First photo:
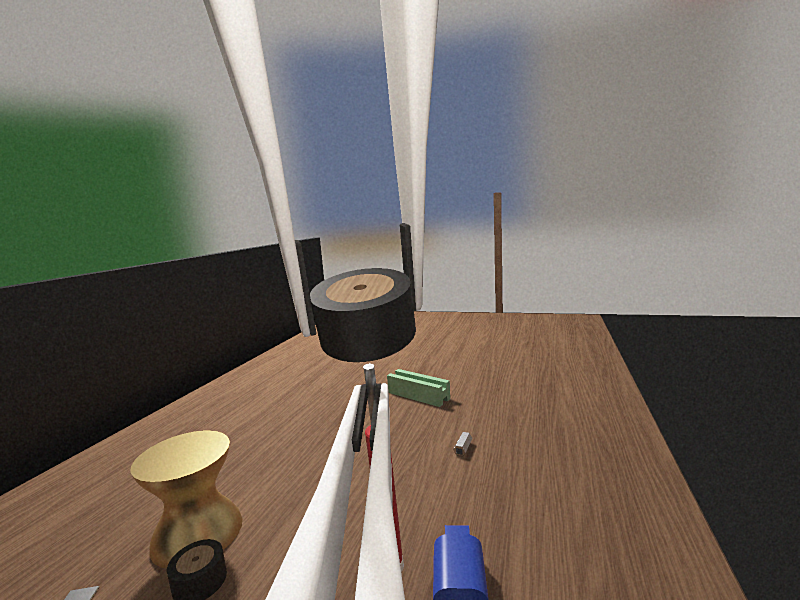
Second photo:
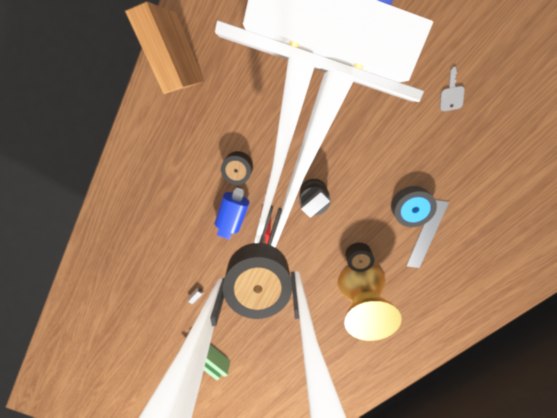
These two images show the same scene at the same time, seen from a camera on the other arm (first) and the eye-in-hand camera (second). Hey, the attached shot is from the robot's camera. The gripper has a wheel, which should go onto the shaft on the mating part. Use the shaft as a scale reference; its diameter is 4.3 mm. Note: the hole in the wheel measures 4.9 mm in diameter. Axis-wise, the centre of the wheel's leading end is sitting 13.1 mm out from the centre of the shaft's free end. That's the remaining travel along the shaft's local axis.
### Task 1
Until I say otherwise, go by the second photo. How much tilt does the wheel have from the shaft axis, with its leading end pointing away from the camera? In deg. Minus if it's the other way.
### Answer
4
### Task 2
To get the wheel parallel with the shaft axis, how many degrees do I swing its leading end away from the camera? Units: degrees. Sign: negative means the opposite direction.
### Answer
-4
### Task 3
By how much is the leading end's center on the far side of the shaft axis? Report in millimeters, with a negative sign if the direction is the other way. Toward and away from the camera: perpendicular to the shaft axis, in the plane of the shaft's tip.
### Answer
0
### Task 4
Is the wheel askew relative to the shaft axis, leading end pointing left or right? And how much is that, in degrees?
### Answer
3 deg left
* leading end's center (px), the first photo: [368, 335]
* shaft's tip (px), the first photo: [368, 366]
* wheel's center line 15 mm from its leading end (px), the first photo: [362, 301]
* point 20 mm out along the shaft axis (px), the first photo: [363, 320]
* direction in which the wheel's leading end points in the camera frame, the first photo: [0.12, 0.90, 0.43]
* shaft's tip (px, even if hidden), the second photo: [261, 259]
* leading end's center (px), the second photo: [258, 270]
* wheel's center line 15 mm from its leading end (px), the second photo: [257, 283]
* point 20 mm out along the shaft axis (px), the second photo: [259, 276]
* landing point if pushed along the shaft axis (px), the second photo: [259, 260]
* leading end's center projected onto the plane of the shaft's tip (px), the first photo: [372, 365]
